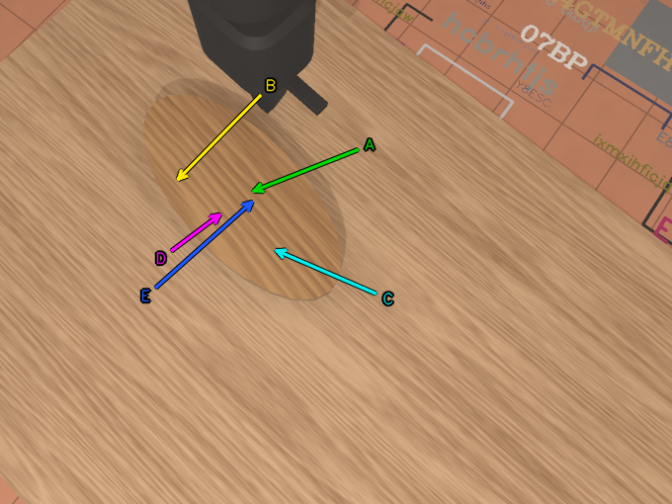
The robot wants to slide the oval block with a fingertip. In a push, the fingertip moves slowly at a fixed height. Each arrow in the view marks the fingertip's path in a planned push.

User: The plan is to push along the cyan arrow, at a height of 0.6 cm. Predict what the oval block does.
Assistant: It slides, and turns clockwise by about 10° (seen from above).
